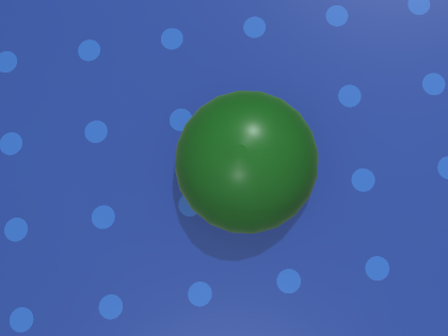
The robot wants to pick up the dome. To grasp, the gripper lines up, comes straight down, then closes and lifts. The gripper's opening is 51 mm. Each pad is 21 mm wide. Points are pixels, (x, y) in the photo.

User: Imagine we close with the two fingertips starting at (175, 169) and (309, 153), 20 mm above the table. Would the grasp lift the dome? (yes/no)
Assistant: no
